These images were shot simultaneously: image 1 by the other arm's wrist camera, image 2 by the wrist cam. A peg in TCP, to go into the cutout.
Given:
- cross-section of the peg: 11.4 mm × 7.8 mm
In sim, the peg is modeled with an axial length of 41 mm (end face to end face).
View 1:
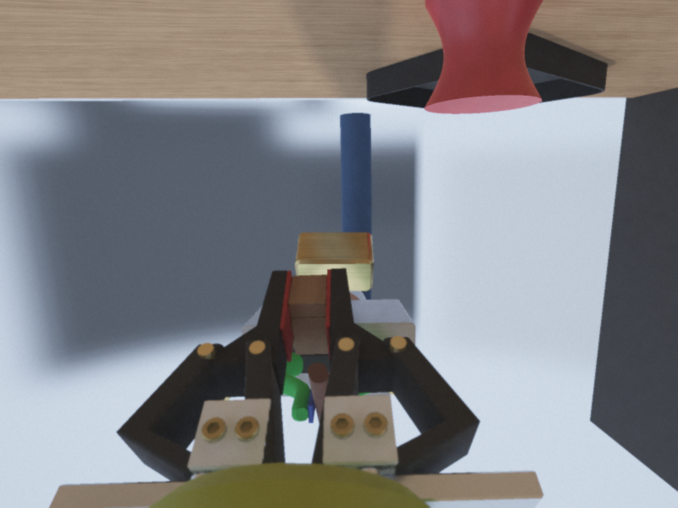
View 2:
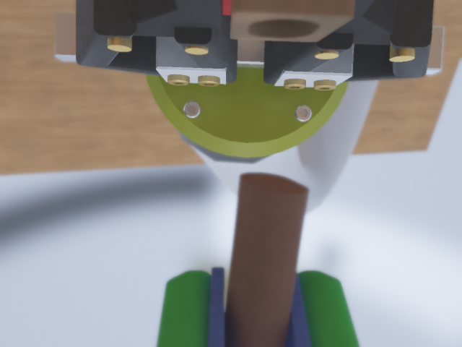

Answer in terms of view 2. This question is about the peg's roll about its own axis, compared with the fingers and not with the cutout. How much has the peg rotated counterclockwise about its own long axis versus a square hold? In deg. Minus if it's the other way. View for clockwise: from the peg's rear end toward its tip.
-22.3
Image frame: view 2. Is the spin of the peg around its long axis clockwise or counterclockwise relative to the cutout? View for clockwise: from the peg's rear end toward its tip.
Clockwise
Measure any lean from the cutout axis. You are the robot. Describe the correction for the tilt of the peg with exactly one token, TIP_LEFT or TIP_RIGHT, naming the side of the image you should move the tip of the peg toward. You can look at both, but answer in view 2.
TIP_LEFT
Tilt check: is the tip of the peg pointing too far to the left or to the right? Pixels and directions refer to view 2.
right
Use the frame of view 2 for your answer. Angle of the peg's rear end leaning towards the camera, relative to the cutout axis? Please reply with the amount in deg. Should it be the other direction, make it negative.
-1.0
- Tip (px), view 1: x=318, y=372
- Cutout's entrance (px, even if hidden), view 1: x=313, y=338
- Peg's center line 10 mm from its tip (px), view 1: x=321, y=389
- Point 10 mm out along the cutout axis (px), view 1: x=316, y=356
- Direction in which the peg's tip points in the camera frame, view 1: [-0.11, -0.85, -0.52]
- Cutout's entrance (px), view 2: x=281, y=29
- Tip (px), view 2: x=272, y=181
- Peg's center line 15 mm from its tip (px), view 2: x=260, y=280
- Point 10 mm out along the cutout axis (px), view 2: x=277, y=109
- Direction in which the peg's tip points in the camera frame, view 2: [0.10, -0.97, -0.22]
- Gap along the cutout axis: 19.7 mm
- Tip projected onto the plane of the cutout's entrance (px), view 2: x=281, y=29
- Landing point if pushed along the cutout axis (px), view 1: x=314, y=337
